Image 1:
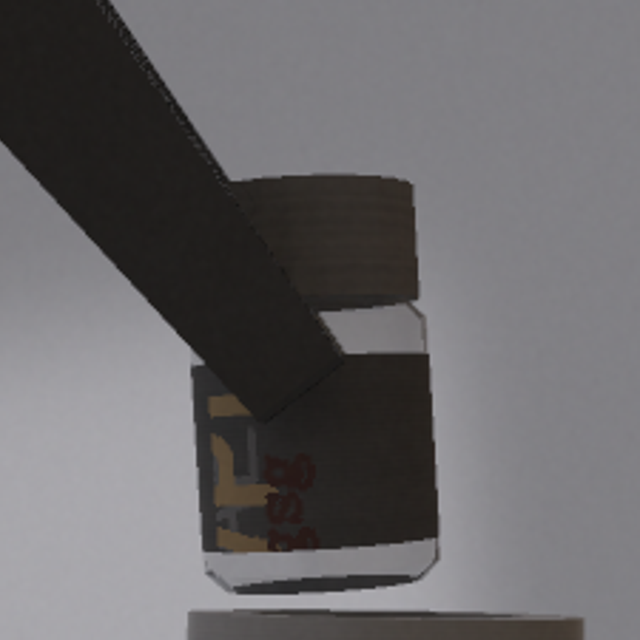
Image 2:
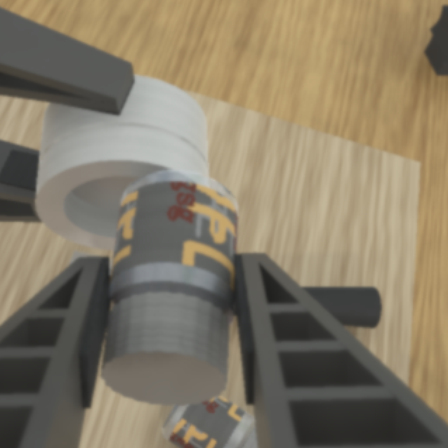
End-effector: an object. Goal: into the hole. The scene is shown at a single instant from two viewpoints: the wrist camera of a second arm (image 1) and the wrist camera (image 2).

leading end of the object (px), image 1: (324, 584)
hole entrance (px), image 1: (386, 614)
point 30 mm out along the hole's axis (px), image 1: (392, 313)
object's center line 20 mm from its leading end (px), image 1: (312, 397)
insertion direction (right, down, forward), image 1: [-0.02, 1.00, -0.04]
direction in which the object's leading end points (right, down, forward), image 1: [0.06, 1.00, 0.04]
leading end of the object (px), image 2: (180, 199)
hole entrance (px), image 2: (122, 209)
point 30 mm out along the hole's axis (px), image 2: (118, 333)
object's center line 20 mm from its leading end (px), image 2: (173, 279)
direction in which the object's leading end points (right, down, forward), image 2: [0.07, -0.79, 0.62]
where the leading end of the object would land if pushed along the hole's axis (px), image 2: (180, 188)
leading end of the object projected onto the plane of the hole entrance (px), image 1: (323, 610)
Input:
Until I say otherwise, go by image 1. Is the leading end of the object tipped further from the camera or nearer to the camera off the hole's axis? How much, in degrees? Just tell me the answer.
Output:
4° further
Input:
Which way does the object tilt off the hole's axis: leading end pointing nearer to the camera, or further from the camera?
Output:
further
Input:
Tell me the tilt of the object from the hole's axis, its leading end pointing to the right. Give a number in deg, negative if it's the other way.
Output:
4
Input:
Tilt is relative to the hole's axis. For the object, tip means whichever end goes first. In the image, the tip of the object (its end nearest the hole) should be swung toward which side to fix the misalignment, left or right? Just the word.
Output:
left
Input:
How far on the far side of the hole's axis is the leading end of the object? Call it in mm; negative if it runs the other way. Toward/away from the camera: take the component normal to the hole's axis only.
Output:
14
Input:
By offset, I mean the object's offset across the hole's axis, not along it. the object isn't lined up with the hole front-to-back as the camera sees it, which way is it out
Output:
back, away from the camera
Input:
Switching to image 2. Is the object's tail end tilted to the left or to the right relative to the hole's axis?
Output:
left
